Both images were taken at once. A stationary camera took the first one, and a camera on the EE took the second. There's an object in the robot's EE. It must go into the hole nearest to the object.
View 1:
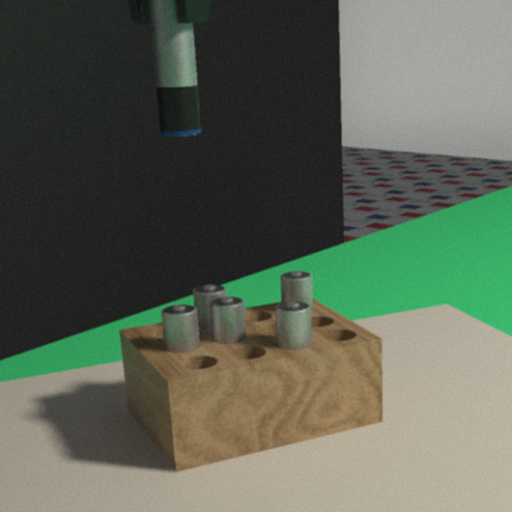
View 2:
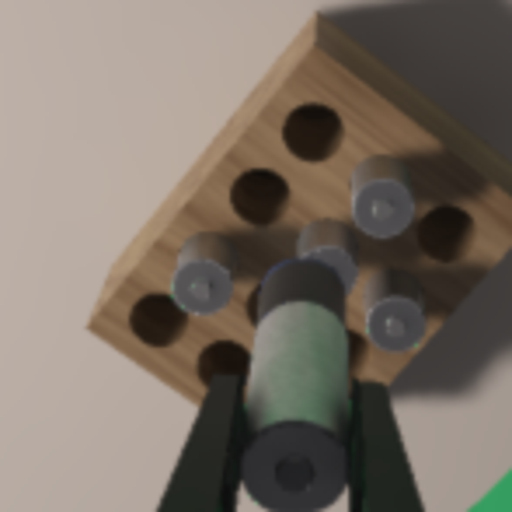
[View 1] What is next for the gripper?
It's lined up and straight, so push it straight in.
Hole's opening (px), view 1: (199, 362)
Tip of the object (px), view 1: (180, 134)
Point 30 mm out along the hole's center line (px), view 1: (193, 288)
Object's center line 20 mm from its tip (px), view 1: (175, 75)
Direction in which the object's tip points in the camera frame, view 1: [0.03, 0.94, 0.34]
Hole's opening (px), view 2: (313, 132)
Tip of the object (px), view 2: (303, 296)
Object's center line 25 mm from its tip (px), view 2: (299, 371)
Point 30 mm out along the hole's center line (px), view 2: (310, 176)
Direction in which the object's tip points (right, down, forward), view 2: [-0.01, -0.27, 0.96]
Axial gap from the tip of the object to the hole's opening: 87.6 mm
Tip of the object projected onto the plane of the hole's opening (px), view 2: (313, 132)
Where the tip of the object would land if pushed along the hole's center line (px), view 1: (199, 362)
